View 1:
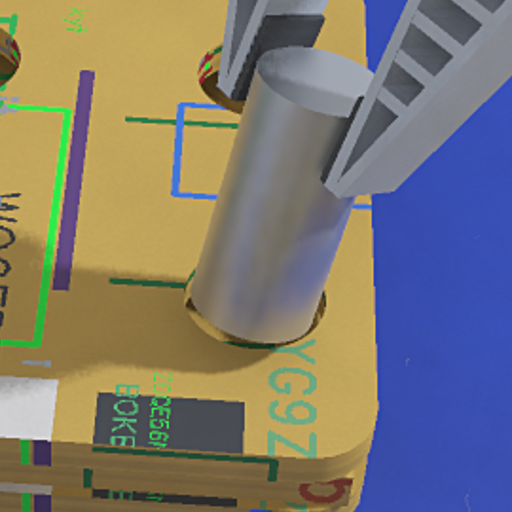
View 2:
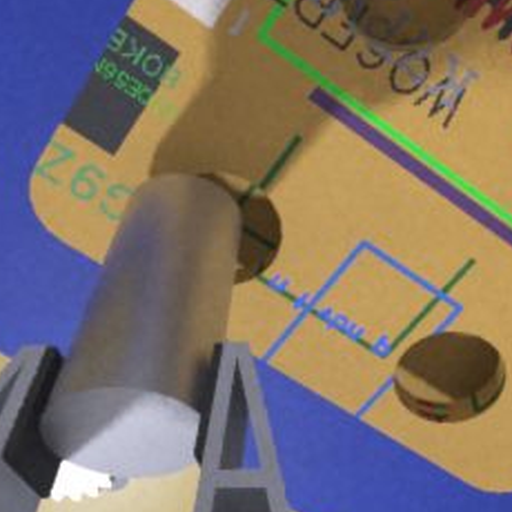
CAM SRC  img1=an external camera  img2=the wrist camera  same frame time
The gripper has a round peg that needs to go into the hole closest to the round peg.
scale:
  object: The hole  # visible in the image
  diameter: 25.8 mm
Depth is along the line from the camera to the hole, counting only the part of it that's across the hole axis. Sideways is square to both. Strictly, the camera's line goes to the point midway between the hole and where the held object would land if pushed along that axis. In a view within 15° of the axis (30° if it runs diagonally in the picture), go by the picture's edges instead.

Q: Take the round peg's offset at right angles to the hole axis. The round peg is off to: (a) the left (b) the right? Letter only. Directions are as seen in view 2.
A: a

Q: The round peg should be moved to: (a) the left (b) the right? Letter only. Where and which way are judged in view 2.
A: b

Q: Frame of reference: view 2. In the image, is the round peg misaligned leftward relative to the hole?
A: Yes

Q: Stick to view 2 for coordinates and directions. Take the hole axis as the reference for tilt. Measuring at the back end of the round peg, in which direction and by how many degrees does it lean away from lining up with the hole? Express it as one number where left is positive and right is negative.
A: -11°

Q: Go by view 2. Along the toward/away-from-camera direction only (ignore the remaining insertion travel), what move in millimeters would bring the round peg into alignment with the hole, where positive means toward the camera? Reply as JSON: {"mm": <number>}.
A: {"mm": -1.8}

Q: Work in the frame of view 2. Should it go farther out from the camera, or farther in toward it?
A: Farther out from the camera, 1.8 mm.

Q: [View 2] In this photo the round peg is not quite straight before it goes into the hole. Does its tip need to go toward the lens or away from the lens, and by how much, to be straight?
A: Away from the lens, 12°
